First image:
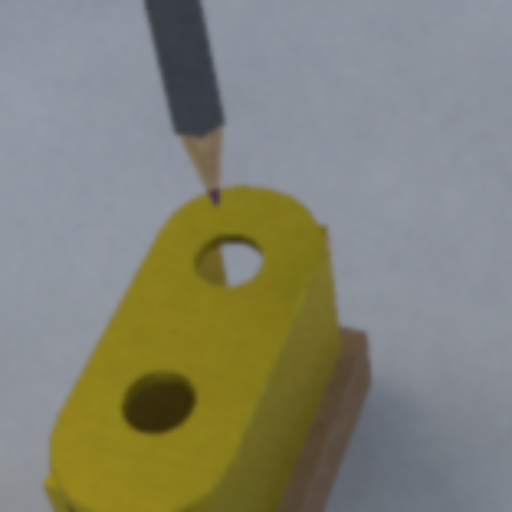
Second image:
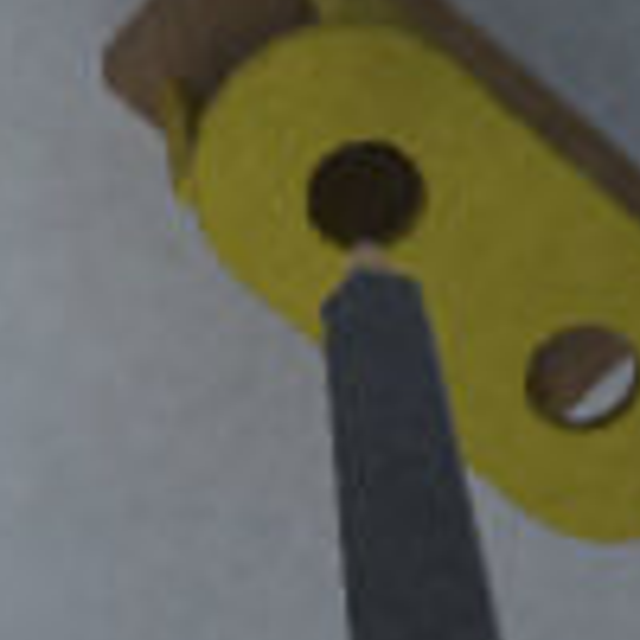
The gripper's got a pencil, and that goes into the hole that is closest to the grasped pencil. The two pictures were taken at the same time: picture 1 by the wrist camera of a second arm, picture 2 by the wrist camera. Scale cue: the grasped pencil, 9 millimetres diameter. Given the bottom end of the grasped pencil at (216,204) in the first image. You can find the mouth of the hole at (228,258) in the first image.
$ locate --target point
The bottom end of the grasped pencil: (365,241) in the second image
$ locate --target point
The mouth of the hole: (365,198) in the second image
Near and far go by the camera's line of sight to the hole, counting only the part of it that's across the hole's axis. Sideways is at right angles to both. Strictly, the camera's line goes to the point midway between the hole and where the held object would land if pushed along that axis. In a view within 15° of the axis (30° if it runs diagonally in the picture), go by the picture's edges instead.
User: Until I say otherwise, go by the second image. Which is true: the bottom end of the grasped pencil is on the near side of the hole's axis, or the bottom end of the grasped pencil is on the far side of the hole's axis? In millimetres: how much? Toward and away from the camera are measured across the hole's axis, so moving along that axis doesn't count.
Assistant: Near side, 0.7 mm
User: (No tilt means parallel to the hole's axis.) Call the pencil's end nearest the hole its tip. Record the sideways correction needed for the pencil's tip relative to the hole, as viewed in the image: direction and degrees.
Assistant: Left, 5°
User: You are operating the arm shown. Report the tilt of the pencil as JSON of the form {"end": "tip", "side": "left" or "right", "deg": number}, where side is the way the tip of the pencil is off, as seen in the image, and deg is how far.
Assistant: {"end": "tip", "side": "right", "deg": 5}
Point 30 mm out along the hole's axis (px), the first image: (202,126)
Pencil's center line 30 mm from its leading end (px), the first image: (183,51)
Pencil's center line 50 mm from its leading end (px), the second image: (408,519)
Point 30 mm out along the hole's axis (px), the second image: (420,326)
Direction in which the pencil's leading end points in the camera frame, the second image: [0.11, -0.30, 0.95]
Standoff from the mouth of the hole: 11.4 mm
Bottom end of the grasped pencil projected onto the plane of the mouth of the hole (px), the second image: (347,197)
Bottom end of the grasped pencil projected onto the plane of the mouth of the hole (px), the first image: (225,251)
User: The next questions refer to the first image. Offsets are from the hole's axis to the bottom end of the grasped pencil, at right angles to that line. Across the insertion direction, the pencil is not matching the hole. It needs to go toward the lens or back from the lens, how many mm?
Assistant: Toward the lens, 1.6 mm.
